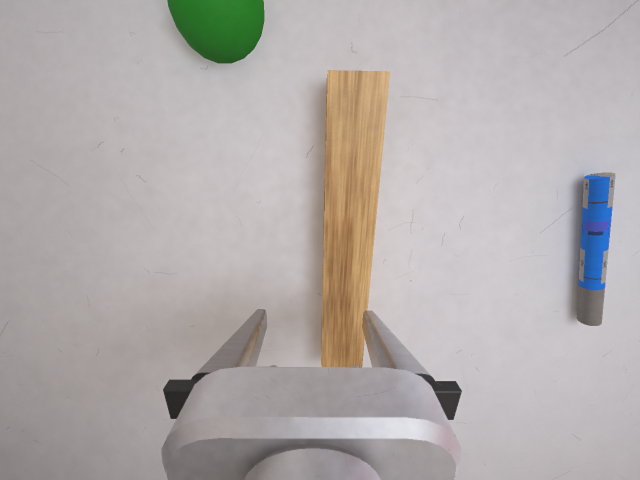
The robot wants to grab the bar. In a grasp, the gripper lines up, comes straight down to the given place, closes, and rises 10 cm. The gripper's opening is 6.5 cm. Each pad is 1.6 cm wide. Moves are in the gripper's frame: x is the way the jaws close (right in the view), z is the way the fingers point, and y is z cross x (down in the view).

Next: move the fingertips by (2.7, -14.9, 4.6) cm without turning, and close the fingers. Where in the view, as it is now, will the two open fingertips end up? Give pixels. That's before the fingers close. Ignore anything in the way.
(310, 83) and (409, 86)

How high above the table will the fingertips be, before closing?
1.4 cm

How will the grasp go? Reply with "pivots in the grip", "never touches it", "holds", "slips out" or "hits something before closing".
holds
